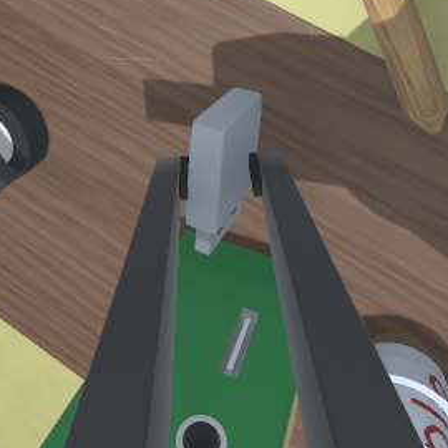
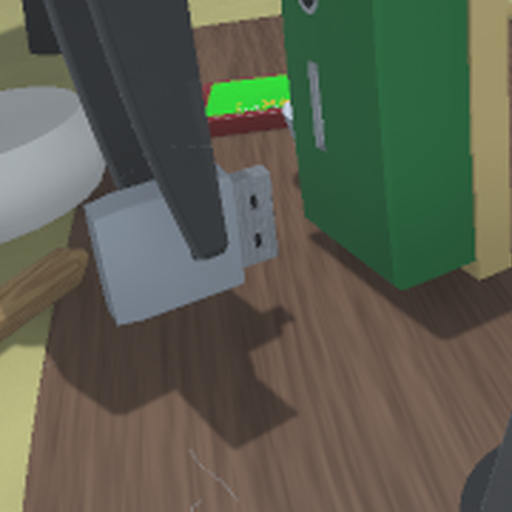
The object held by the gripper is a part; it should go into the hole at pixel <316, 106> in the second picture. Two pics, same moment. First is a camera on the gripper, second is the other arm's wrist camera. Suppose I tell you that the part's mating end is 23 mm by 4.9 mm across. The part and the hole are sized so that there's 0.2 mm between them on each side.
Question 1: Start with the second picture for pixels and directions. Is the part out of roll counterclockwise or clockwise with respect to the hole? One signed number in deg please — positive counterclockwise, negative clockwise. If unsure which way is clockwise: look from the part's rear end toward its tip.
-6
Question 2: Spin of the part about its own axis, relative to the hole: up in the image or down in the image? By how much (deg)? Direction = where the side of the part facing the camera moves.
6° down
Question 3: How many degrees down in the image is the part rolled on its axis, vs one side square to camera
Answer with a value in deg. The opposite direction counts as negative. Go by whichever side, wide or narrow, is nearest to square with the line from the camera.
32
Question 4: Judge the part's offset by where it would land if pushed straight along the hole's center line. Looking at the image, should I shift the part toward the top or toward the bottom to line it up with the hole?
Shift it toward the top of the image.
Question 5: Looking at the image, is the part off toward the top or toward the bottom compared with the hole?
It's off toward the bottom of the image.
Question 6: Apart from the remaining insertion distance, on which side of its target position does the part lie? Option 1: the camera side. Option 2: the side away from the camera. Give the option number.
1
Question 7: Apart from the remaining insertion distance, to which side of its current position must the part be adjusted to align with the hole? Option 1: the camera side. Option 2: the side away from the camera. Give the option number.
2
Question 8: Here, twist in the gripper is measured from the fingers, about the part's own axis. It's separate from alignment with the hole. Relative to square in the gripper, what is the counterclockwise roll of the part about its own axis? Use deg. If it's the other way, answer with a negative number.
-28
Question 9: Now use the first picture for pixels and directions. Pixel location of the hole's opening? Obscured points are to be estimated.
[239, 340]
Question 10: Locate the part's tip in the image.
[218, 230]
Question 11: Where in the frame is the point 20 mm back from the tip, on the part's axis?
[223, 176]
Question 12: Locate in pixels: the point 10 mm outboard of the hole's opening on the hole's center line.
[243, 314]
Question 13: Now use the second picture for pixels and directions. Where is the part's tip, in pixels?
[270, 210]
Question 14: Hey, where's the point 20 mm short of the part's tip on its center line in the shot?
[192, 235]
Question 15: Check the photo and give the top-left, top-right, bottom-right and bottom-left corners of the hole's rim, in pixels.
[307, 60], [316, 64], [325, 152], [316, 146]
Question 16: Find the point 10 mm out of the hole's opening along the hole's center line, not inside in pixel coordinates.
[280, 116]
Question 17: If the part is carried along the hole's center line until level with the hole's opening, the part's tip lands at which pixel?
[349, 185]
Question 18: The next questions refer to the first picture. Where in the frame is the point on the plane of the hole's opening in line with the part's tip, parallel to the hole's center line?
[213, 283]
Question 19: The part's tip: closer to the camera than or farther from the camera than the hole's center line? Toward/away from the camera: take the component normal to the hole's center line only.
Farther
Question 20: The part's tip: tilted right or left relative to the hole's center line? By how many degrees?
0°
